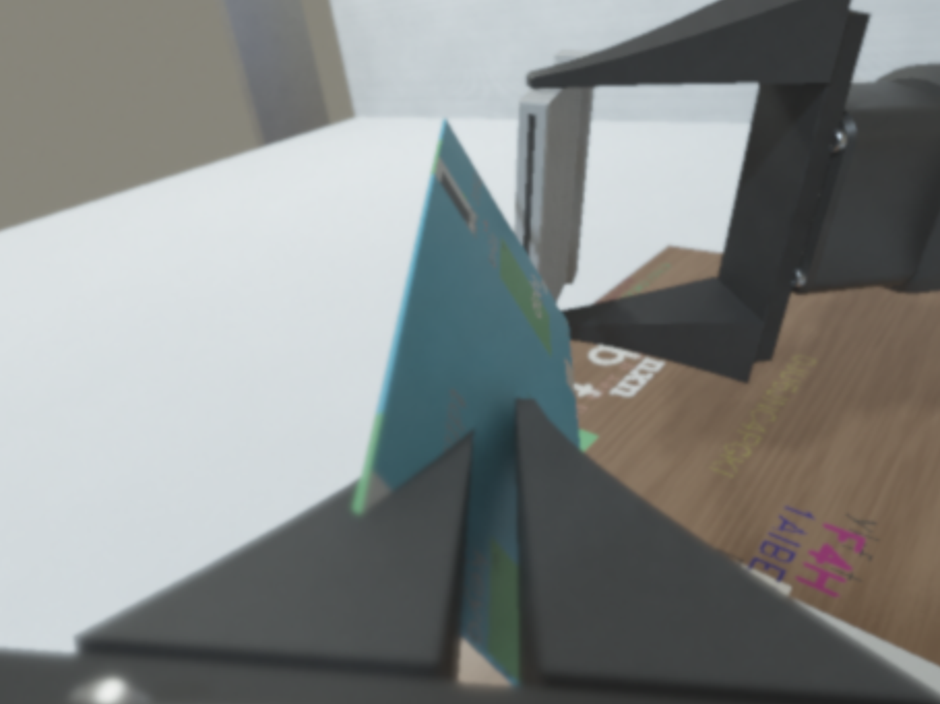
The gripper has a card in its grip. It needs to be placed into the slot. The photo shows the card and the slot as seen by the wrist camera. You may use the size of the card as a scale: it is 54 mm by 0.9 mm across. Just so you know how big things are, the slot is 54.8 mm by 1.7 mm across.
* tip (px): [511, 230]
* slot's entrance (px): [526, 239]
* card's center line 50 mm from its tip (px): [509, 411]
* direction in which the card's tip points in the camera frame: [0.08, -0.60, 0.80]
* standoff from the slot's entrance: 8 mm
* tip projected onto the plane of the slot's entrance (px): [522, 214]
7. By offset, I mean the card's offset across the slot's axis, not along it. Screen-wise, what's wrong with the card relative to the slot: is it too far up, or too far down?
It's too far up on the screen.
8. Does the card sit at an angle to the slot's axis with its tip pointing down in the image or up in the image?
up
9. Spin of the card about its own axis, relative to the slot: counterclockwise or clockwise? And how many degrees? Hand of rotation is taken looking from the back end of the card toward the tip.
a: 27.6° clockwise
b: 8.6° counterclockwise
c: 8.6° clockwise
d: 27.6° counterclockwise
d
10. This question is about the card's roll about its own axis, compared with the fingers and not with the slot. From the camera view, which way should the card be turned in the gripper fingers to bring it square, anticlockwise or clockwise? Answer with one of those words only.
clockwise
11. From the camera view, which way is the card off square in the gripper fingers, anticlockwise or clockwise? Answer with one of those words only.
anticlockwise
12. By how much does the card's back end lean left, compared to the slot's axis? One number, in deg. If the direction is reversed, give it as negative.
-16.2
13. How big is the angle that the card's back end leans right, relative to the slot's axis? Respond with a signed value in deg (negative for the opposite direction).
16.2
